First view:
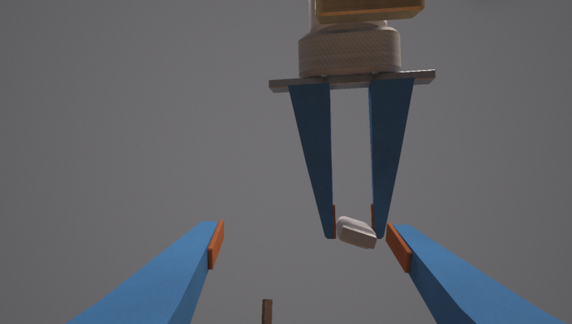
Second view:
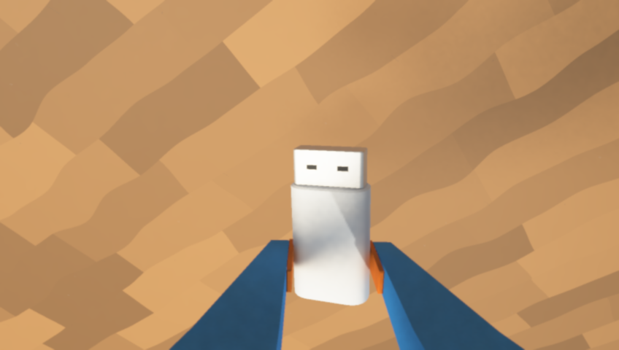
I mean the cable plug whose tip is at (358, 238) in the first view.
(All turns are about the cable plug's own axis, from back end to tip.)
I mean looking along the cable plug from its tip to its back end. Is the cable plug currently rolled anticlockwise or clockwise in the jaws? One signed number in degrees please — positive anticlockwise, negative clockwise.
-18
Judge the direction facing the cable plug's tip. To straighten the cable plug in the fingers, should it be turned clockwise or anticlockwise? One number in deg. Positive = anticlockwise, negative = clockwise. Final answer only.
18
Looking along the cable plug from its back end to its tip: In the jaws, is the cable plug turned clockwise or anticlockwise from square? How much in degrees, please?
anticlockwise, 18°
